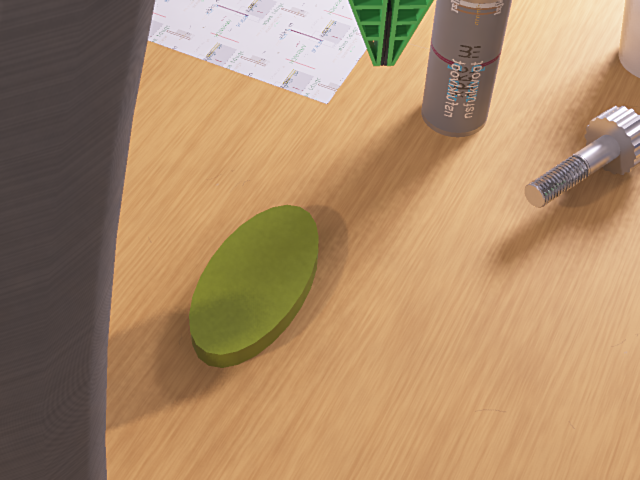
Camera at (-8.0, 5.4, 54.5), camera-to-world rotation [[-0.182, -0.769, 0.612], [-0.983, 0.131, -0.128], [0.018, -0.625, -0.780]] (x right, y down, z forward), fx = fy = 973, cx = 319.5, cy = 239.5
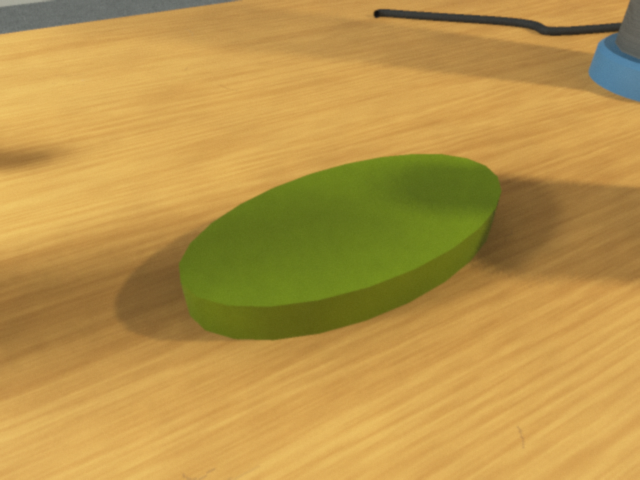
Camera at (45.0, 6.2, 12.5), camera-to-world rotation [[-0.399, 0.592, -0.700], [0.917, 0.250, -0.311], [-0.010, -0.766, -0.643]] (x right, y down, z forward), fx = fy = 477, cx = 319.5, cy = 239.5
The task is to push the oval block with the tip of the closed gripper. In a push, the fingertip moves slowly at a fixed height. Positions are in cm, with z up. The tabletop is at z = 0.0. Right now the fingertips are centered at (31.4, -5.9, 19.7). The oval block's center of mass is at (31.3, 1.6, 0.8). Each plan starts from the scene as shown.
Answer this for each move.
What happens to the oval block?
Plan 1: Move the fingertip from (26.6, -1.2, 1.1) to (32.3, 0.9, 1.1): It slides, and turns counterclockwise by about 25° (seen from above).
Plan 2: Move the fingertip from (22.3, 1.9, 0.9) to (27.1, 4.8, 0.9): It slides, and turns clockwise by about 20° (seen from above).
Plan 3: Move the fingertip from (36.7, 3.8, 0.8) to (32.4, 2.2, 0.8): It slides along with almost no turn.
